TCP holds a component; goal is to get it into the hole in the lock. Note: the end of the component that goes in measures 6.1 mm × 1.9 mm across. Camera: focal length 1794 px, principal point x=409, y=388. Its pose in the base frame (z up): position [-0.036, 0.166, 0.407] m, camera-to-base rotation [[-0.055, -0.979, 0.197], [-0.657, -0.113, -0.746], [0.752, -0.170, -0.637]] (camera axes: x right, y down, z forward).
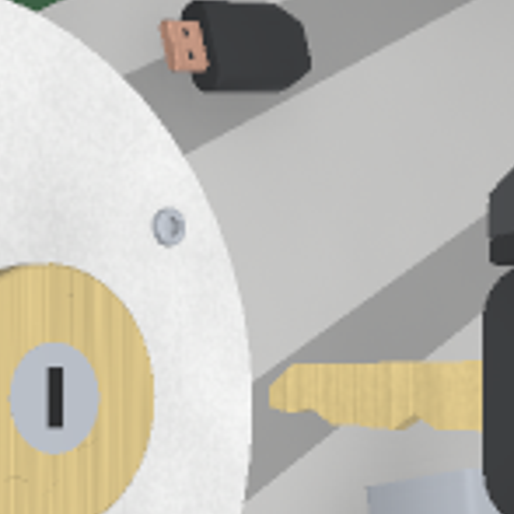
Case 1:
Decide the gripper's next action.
It's lined up and straight, so slide it straight in.
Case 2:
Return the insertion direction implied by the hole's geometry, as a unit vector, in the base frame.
[0.16, 0.02, -0.99]
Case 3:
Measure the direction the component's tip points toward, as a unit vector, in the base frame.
[0.16, 0.02, -0.99]
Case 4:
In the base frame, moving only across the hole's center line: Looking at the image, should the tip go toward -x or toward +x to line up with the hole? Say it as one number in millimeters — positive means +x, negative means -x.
0.0
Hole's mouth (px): x=55, y=398
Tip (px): x=275, y=397
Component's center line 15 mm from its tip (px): x=394, y=396
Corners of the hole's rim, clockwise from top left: x=46, y=367, x=63, y=368, x=63, y=427, x=46, y=428
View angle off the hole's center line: 38.6°
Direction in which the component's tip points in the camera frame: [-0.76, 0.01, 0.65]
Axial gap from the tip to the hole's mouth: 33.2 mm
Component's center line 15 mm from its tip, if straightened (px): x=394, y=396
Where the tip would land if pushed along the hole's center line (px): x=55, y=398
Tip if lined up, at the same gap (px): x=275, y=397
